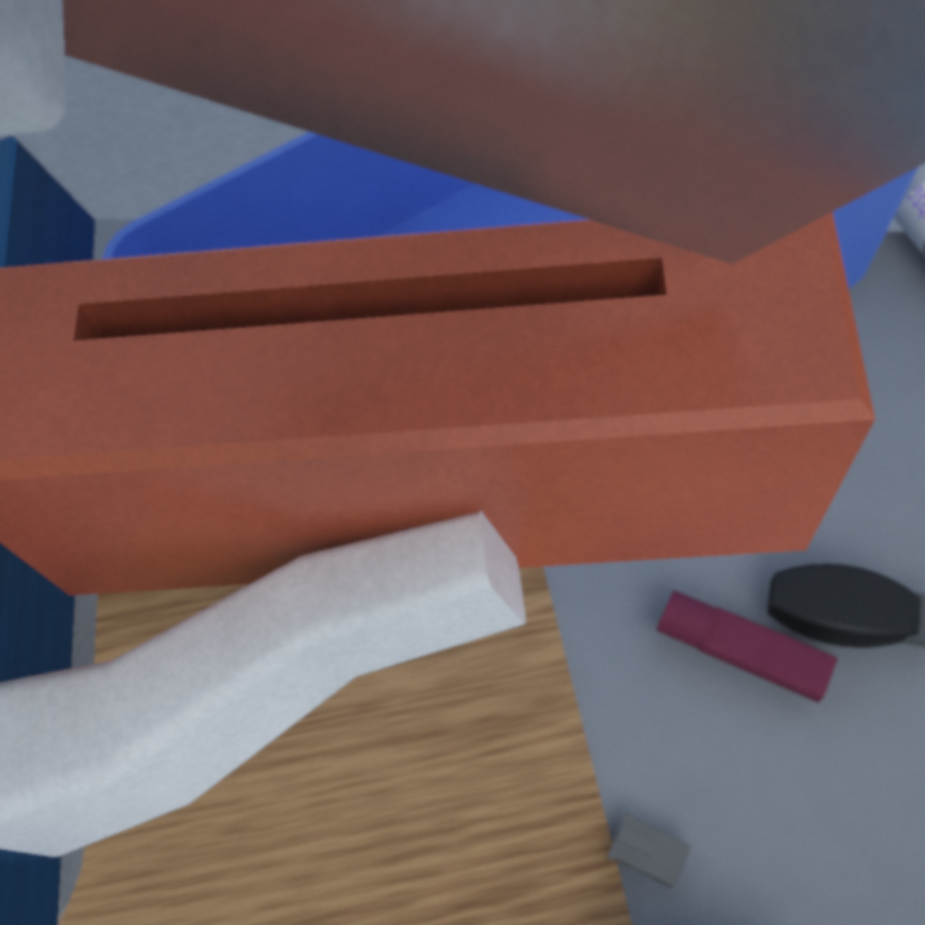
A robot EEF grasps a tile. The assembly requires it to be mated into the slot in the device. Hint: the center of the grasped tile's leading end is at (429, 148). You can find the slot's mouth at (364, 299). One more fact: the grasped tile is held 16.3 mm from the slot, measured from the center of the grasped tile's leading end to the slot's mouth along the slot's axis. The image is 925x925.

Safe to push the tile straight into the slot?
Not yet. Swing the tile's tail end 15 degrees left and 27 degrees away from the camera, pivoting on its leading end. Twist it 11 degrees counterclockwise, as seen from its tail end. Move the tile 8.3 mm left. Then slide it straight in.
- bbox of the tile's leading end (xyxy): [56, 7, 737, 264]
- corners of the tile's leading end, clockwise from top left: (66, 7), (737, 225), (730, 264), (56, 54)
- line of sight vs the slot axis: 38 degrees
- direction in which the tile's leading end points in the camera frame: [-0.28, -0.01, 0.96]
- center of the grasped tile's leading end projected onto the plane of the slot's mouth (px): (453, 280)
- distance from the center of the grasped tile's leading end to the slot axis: 8.3 mm
